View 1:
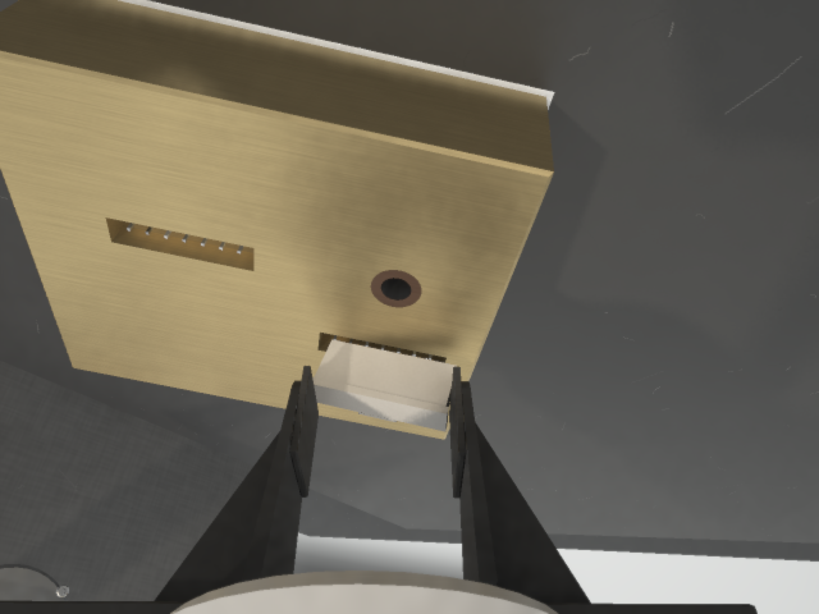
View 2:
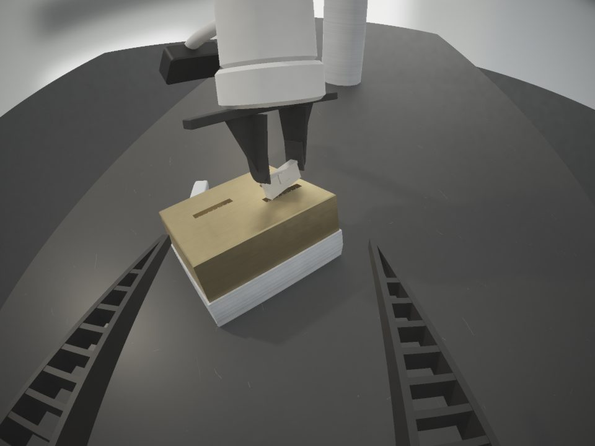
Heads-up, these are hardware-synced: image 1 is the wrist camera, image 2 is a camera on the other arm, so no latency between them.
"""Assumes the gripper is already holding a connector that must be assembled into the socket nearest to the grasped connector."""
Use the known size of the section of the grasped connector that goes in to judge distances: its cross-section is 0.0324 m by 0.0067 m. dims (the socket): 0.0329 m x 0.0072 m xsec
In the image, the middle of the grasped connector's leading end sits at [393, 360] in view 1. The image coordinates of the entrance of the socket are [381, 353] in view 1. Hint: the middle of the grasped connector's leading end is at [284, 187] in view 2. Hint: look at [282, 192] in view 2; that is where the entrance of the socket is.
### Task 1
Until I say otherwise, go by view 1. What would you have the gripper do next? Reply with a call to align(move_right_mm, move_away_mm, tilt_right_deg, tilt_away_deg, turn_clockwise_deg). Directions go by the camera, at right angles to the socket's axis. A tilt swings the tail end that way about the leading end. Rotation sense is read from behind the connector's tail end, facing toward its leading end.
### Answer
align(-3.4, 1.4, 9, -1, 10)
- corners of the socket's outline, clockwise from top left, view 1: [319, 332], [446, 357], [441, 374], [317, 350]
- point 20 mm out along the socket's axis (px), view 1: [369, 418]
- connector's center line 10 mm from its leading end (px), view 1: [382, 390]
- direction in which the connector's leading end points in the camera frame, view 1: [0.25, -0.68, 0.68]
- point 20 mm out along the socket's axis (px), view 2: [277, 168]
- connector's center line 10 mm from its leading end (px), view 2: [280, 176]
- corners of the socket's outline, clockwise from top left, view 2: [261, 199], [296, 183], [302, 186], [266, 202]
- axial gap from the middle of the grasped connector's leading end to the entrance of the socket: 2.5 mm
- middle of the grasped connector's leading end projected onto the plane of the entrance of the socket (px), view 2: [284, 190]
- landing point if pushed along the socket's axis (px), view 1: [395, 352]
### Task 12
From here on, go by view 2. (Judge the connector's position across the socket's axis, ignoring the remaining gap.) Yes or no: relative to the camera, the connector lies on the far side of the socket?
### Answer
Yes
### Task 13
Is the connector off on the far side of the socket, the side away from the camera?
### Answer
Yes
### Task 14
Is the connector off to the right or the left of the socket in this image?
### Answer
The right
